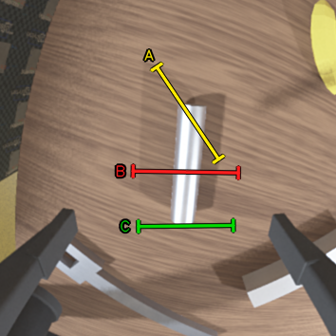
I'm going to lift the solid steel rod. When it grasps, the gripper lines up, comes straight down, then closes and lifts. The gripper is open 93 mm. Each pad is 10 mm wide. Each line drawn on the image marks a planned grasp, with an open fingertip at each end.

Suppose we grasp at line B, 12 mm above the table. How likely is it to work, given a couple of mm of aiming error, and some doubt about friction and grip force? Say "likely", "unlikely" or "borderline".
likely
